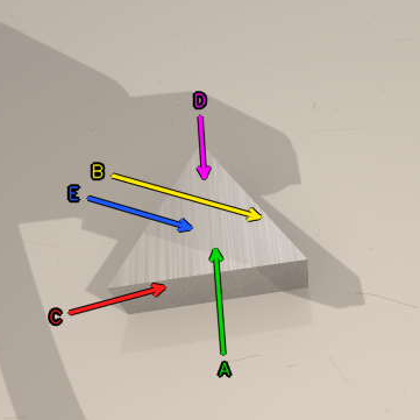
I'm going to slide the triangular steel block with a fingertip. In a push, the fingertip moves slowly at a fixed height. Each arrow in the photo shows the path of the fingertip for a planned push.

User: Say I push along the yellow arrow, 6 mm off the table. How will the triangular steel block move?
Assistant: It slides, and turns clockwise by about 50° (seen from above).
